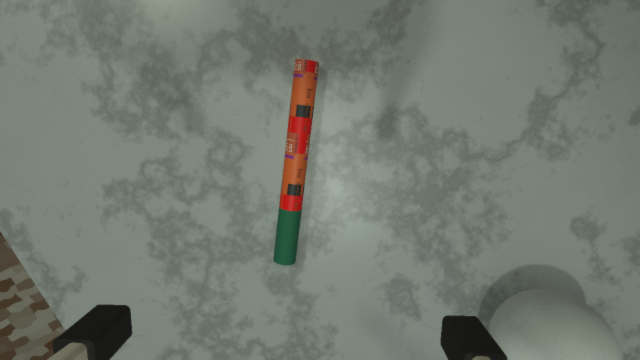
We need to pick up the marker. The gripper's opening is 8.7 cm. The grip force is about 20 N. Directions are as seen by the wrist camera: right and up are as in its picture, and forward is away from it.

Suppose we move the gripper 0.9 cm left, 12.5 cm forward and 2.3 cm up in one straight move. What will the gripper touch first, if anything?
Nothing

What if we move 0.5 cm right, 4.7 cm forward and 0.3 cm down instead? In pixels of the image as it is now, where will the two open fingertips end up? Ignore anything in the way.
(204, 283) and (413, 289)

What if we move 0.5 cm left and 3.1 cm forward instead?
(164, 286) and (398, 293)

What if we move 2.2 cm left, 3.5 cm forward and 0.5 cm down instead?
(125, 297) and (351, 304)

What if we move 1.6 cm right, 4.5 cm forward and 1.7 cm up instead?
(230, 234) and (441, 240)

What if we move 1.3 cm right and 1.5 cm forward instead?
(197, 302) and (465, 310)

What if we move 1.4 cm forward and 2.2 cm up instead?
(155, 235) and (425, 242)

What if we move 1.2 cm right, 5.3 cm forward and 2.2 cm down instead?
(225, 322) and (426, 328)
